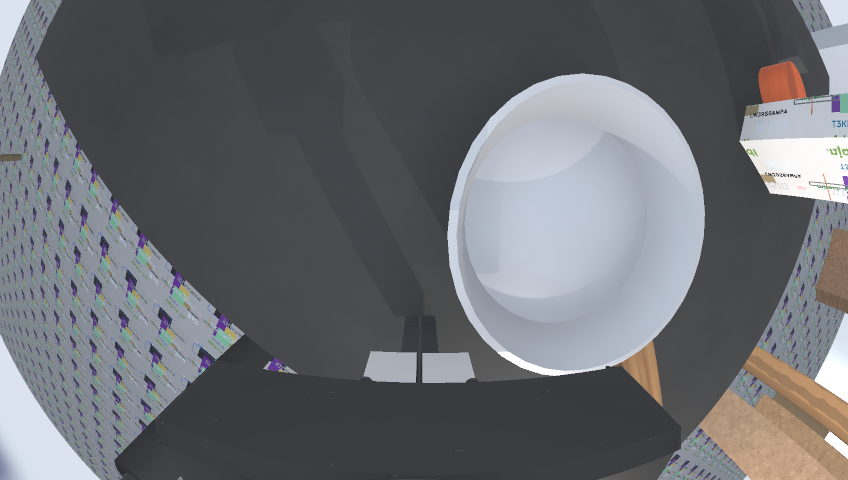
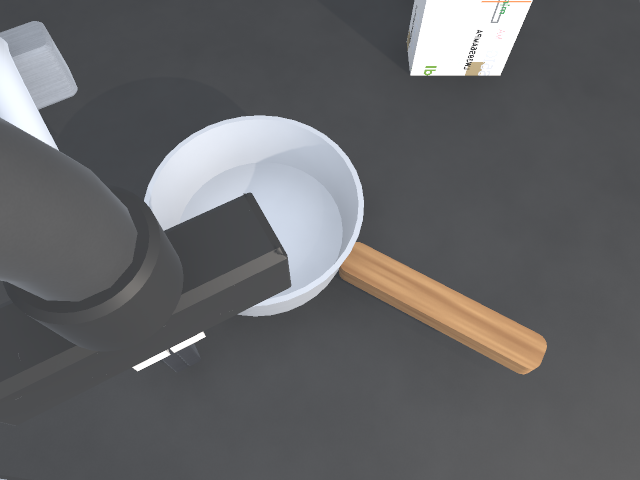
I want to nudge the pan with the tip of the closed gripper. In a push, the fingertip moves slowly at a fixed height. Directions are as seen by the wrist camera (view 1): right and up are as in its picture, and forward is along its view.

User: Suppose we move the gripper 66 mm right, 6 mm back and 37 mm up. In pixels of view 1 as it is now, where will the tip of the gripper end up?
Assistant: [542, 260]

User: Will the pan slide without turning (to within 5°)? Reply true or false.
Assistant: true

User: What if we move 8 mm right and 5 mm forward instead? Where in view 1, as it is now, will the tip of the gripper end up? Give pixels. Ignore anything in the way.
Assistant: [433, 324]

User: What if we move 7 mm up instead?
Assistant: [419, 315]

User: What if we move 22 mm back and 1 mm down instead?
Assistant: [419, 341]

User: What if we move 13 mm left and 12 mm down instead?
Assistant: [395, 347]
